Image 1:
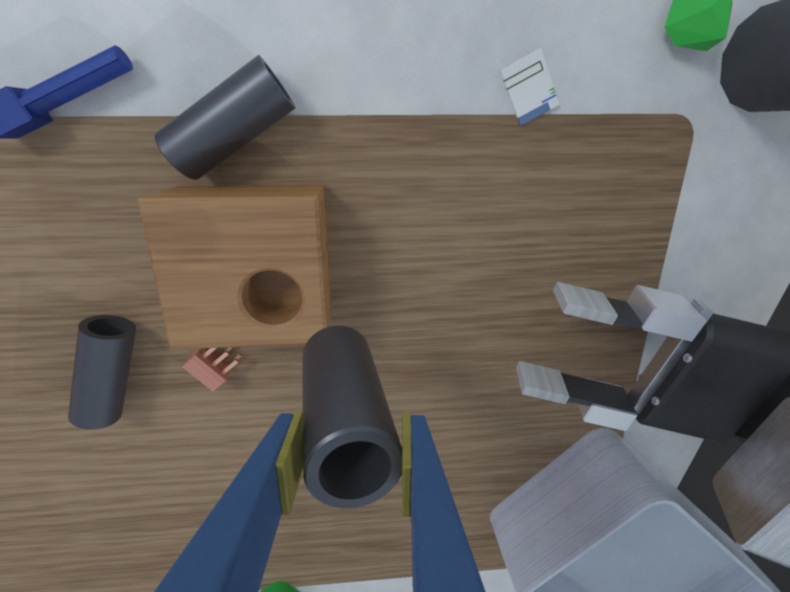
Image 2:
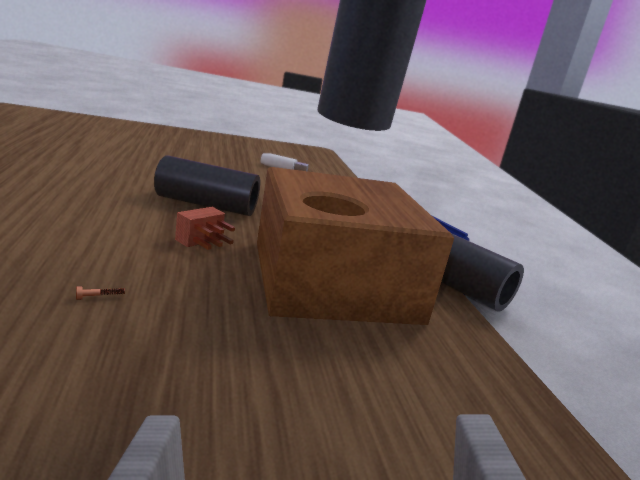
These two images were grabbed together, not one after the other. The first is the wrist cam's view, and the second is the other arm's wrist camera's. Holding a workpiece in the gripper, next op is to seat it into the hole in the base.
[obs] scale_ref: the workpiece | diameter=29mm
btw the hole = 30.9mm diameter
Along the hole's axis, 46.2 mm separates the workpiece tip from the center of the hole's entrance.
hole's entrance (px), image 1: (271, 299)
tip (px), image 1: (336, 356)
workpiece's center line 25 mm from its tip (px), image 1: (342, 388)
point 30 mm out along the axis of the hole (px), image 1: (258, 324)
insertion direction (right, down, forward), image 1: [-0.08, -0.35, 0.93]
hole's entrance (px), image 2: (334, 202)
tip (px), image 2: (354, 117)
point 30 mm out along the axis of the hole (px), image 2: (346, 142)
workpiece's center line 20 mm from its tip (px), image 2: (367, 64)
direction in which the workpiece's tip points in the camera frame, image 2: [-0.21, 0.86, 0.47]
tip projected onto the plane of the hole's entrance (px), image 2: (331, 228)
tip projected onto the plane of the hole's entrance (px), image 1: (340, 312)
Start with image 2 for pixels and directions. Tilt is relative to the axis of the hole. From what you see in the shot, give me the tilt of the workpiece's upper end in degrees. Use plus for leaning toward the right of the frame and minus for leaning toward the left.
2°
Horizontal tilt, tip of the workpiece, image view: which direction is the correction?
Right
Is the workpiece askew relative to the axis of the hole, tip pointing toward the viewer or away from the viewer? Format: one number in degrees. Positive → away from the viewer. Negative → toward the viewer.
7
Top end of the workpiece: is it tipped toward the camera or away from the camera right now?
toward
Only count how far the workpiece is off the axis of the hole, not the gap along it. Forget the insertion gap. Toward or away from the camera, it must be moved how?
Away from the camera
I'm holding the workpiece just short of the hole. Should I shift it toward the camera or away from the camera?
I should shift it away from the camera.
